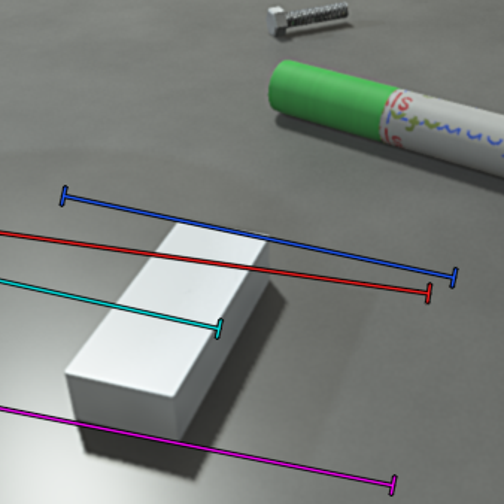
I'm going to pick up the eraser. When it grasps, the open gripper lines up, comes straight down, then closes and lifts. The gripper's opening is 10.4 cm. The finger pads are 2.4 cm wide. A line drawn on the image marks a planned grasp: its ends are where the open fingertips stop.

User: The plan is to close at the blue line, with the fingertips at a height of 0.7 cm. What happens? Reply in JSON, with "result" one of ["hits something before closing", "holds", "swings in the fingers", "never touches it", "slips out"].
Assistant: {"result": "holds"}
